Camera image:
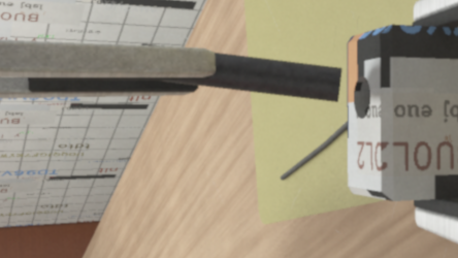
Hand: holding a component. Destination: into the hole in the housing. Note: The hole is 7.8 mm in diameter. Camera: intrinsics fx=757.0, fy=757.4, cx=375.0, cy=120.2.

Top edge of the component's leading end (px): [342, 67]
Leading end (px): [339, 85]
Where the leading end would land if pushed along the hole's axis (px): [365, 85]
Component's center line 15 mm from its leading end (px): [255, 74]
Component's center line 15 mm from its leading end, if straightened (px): [257, 83]
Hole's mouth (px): [361, 97]
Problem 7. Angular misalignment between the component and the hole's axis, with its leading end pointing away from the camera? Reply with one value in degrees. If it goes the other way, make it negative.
-20.7
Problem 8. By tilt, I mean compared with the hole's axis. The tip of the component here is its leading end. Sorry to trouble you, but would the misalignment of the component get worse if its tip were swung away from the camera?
No
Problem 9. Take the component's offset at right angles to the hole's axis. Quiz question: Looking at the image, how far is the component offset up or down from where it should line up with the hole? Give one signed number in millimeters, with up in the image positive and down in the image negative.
+2.2 mm
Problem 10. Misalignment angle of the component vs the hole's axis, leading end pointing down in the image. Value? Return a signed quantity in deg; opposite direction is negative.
+6.0
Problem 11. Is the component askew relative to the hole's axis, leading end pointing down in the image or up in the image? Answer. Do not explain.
Down
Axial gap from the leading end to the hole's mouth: 4.9 mm
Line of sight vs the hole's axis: 66.6°
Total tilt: 21.5°
